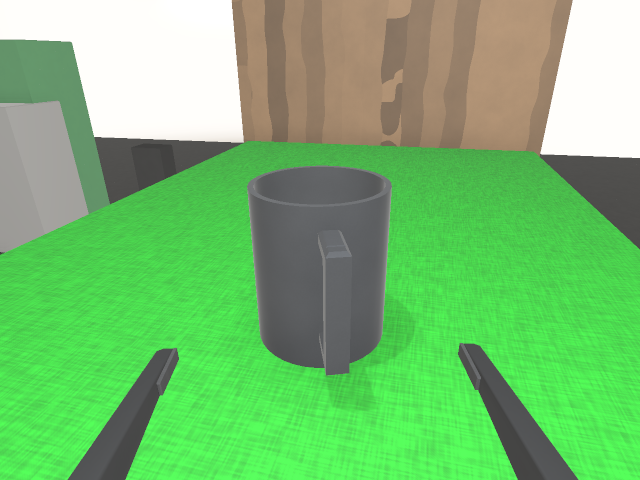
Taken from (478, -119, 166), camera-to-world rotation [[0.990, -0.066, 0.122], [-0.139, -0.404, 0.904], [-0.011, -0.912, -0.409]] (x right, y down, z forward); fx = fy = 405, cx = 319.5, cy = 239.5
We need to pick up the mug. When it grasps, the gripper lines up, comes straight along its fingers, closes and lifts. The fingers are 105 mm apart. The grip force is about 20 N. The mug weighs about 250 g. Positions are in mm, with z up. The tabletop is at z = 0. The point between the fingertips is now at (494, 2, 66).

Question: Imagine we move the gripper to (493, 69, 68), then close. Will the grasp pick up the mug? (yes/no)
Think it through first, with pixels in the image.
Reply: Open fingertips: (198, 265) and (399, 262)
Their height above the table: 68 mm
Way in: clear.
The fingers overlap it by 30 mm from their tips.
Width at the pads: 9 mm
Once gripped, the pads press on it head-on.
Weight: about 250 g
Center of mass: (321, 274)
The pads can hold that.
Answer: yes

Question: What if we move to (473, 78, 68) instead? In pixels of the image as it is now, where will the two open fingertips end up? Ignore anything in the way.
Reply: (163, 260) and (359, 257)

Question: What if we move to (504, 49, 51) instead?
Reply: (221, 312) and (432, 309)

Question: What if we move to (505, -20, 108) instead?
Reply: (182, 283) and (549, 277)

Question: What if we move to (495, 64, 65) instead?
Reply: (202, 274) and (406, 270)
